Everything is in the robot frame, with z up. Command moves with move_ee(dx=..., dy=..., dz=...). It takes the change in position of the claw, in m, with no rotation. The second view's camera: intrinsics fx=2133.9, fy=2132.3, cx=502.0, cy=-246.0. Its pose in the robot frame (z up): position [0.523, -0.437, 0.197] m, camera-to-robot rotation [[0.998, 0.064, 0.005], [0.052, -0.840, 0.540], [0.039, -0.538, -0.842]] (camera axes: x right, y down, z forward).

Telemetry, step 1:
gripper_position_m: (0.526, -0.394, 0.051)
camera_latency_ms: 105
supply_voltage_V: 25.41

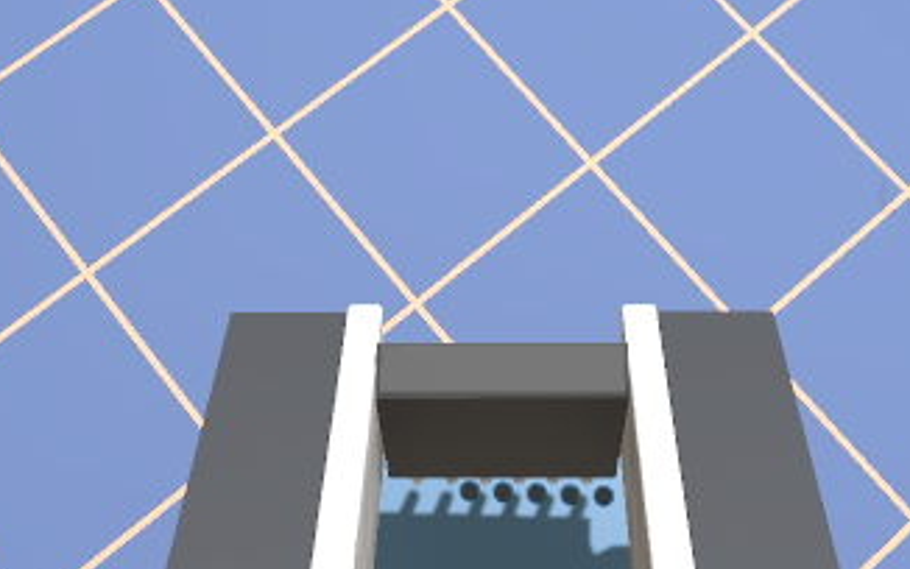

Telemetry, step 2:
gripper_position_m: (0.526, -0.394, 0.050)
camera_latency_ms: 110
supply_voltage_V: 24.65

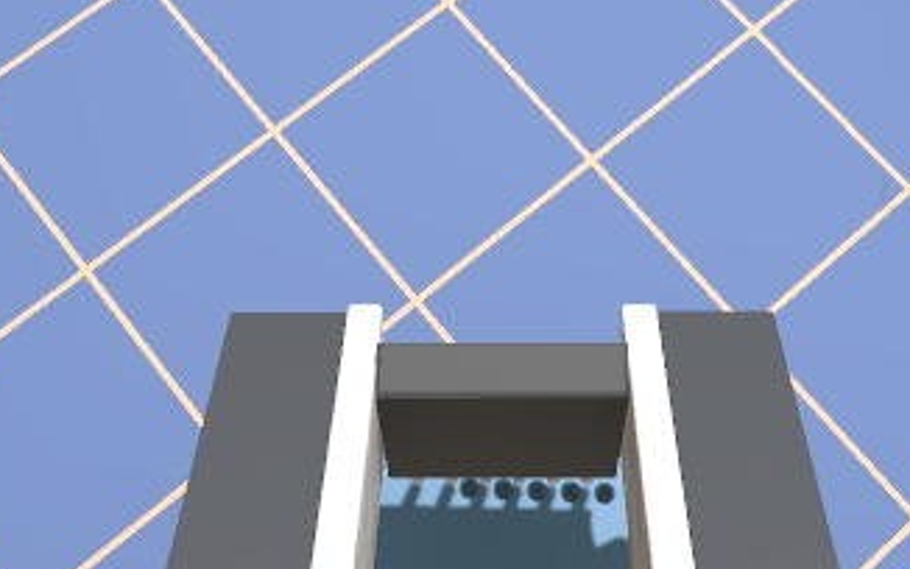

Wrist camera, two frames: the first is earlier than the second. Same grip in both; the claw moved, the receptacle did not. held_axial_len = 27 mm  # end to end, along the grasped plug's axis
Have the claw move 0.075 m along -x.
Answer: move_ee(dx=-0.075, dy=0.000, dz=0.000)
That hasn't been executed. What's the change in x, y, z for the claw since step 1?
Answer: (0.000, 0.000, -0.001)
